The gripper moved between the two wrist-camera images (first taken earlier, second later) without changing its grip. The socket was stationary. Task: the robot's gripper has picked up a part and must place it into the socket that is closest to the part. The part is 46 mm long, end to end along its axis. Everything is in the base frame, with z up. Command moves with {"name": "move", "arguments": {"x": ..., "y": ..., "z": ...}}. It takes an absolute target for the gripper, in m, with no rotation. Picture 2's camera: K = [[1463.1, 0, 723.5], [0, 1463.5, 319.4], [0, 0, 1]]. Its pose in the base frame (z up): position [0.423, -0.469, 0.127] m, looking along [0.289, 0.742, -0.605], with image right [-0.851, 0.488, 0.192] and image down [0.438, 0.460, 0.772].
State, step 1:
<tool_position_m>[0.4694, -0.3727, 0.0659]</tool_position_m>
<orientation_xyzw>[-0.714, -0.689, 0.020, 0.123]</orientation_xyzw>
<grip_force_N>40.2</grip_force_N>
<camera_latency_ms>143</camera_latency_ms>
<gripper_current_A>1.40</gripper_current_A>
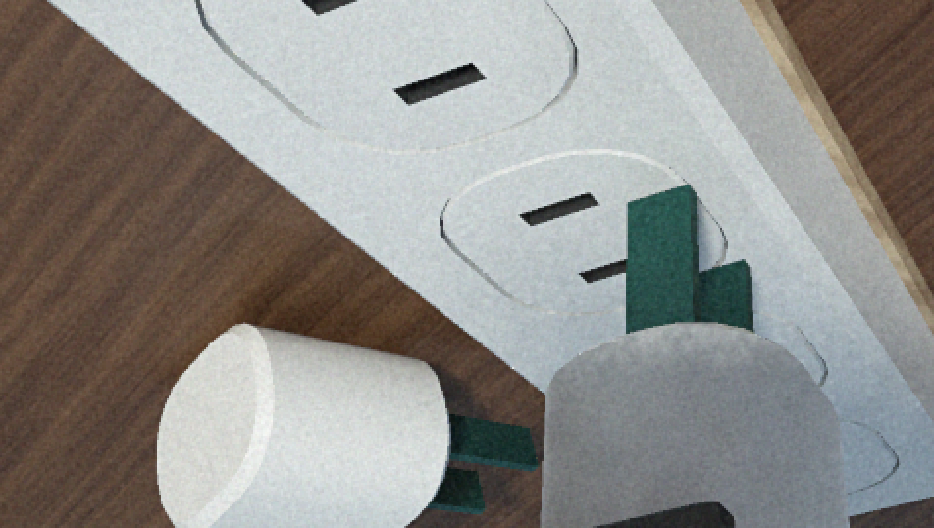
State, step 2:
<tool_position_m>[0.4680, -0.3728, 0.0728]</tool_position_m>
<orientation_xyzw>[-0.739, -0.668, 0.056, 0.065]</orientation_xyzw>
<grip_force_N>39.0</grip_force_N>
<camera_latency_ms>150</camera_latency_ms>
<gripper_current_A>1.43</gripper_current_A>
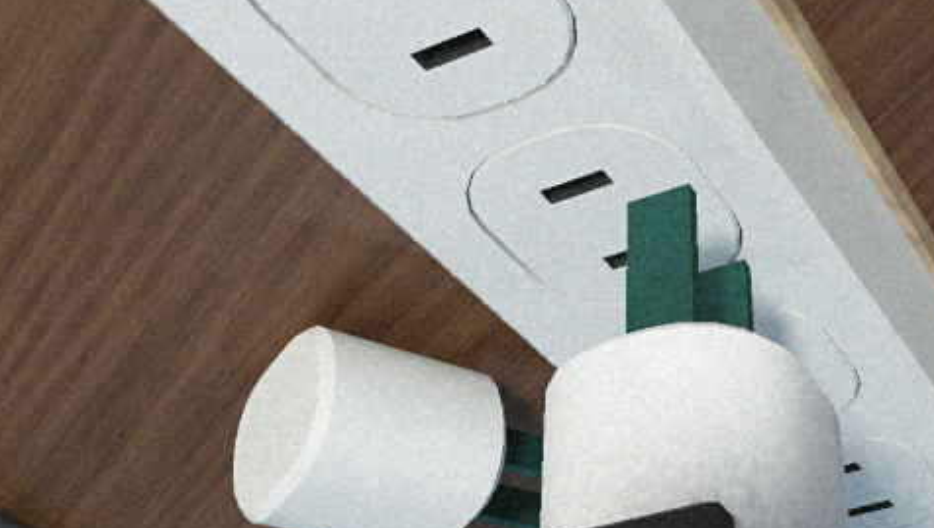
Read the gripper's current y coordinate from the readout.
-0.3728 m
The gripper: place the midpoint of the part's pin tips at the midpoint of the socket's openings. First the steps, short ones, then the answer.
Now at [0.4680, -0.3728, 0.0728]
Move by [0.0099, 0.0034, -0.0100]
x: 0.4680 + 0.0099 = 0.4779
y: -0.3728 + 0.0034 = -0.3694
z: 0.0728 - 0.0100 = 0.0628
Final answer: {"name": "move", "arguments": {"x": 0.4779, "y": -0.3694, "z": 0.0628}}
